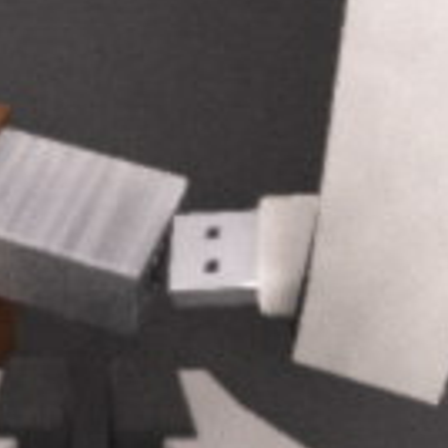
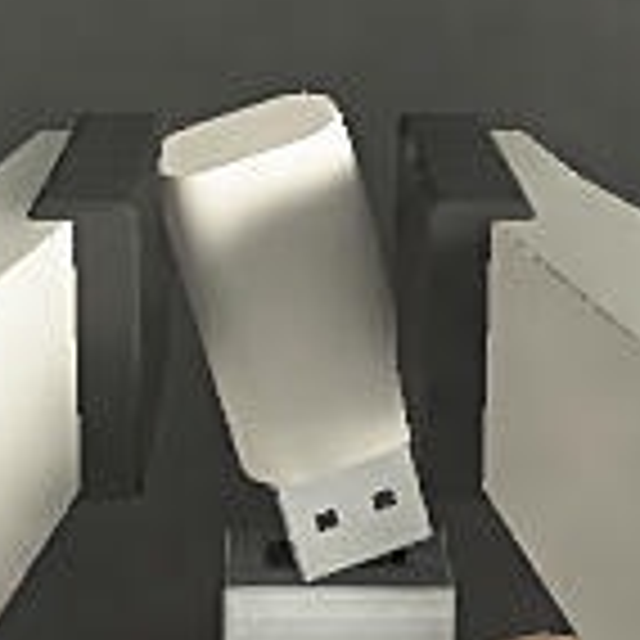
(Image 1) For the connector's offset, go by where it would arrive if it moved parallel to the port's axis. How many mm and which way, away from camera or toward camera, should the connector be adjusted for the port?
3.3 mm away from the camera.
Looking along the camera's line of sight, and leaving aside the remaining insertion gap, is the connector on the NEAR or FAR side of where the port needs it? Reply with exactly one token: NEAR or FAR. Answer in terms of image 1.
NEAR
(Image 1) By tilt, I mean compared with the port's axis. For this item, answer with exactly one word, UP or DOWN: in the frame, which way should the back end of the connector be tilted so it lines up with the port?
DOWN
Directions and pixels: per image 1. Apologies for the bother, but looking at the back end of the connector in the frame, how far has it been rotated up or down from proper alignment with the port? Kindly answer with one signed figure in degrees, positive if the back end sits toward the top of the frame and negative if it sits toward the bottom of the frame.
+18.9°
